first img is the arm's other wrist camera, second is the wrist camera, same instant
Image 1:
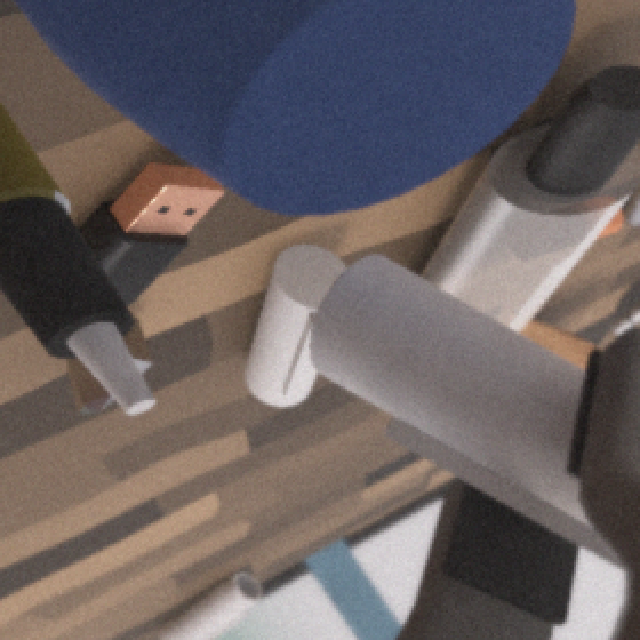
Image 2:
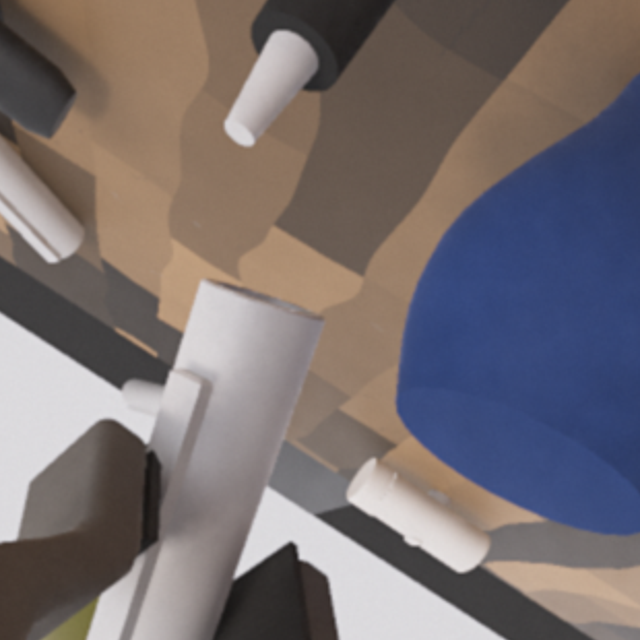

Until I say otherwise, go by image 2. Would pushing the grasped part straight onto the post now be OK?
No. Tilt the grasped part's rear end 16 deg to the left and 22 deg toward the viewer, pivoting on its leading end. Shift the grasped part 11 mm to the left and 22 mm toward the viewer. Then slide it straight on.
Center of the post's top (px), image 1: (141, 407)
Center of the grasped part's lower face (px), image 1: (351, 314)
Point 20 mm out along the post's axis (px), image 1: (244, 556)
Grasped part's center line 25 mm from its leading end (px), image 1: (542, 422)
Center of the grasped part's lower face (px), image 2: (264, 297)
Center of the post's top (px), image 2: (239, 133)
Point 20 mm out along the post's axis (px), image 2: (117, 311)
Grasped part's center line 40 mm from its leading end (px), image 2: (164, 596)
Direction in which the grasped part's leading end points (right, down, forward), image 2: [0.30, -0.92, -0.26]
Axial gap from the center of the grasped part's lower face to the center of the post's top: 3 mm
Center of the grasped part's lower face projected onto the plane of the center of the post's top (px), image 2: (279, 273)
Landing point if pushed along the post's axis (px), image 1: (333, 288)
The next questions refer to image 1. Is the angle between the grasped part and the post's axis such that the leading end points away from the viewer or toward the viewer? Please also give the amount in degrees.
Away, 12 deg
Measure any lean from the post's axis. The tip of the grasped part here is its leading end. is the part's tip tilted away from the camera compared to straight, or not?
yes
